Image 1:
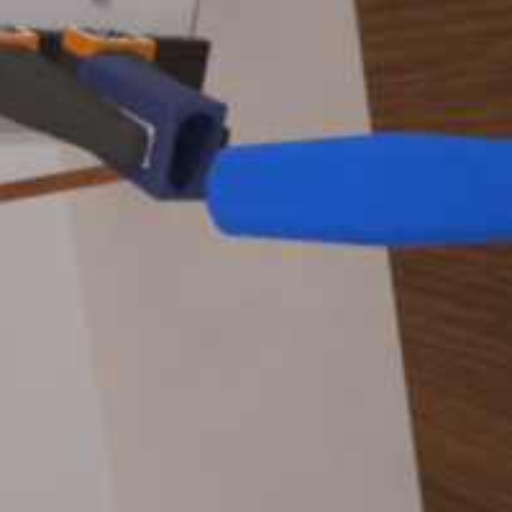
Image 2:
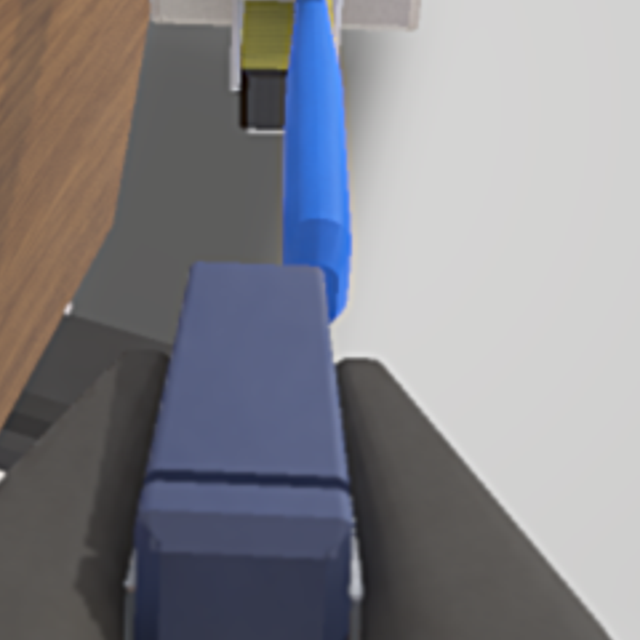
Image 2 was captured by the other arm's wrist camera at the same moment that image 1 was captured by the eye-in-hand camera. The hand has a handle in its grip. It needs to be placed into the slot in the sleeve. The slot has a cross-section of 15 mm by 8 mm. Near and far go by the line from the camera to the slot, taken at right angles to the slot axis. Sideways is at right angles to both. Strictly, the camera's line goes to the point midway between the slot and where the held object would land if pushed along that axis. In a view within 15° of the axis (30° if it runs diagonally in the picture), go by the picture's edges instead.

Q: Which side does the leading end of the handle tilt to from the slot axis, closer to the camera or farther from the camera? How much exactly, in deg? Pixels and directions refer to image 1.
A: 9.1° farther
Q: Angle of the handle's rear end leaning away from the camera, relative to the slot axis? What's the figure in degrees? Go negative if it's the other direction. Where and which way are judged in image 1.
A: -9.1
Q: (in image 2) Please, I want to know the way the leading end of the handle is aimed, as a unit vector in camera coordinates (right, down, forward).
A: [-0.04, 0.51, -0.86]
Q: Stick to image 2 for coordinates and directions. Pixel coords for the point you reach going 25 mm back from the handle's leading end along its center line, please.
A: (313, 160)
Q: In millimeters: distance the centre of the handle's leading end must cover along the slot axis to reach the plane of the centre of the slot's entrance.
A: 18.4 mm
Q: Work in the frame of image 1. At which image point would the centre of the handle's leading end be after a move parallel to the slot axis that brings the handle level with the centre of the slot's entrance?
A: (161, 156)
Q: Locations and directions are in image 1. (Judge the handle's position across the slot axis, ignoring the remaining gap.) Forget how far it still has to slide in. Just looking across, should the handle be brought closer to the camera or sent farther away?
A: farther away
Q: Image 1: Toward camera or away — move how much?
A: 5.2 mm away from the camera.
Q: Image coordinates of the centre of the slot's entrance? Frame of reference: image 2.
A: (253, 364)
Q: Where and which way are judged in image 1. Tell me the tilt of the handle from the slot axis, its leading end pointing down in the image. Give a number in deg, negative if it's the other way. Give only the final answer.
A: 17.5
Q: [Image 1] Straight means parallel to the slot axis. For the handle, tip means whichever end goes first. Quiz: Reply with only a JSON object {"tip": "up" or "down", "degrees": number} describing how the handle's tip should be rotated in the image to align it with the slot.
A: {"tip": "up", "degrees": 17.5}
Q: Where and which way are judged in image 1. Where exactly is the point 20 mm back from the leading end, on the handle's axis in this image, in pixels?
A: (300, 190)
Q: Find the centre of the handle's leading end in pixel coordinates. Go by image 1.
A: (217, 191)
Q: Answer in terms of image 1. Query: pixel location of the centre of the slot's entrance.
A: (192, 153)
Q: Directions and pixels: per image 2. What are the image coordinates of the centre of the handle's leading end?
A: (316, 297)
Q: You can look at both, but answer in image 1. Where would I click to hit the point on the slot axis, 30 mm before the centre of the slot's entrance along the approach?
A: (295, 214)
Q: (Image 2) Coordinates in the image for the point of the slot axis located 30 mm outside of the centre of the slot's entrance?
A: (258, 254)
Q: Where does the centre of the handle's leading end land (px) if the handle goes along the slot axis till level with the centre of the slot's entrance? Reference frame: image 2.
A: (324, 372)
